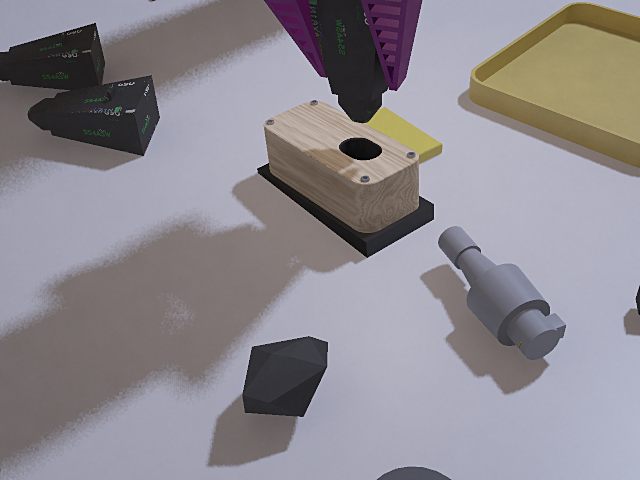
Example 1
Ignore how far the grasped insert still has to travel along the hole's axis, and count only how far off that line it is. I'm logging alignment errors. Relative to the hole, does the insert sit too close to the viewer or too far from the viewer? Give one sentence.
It sits too far from the viewer.
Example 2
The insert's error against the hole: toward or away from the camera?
Away
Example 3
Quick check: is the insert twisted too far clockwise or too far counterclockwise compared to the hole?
counterclockwise
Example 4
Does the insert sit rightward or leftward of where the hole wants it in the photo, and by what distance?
Rightward, 0.9 mm
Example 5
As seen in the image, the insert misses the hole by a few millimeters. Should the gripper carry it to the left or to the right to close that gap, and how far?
To the left, 0.9 mm
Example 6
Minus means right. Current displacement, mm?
-0.9 mm
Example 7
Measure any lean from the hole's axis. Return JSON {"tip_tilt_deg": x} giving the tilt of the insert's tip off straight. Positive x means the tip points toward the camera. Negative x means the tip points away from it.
{"tip_tilt_deg": 5}
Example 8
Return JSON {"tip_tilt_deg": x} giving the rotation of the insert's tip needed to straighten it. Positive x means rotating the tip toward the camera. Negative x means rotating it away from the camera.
{"tip_tilt_deg": -5}
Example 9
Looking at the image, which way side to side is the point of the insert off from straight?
Left
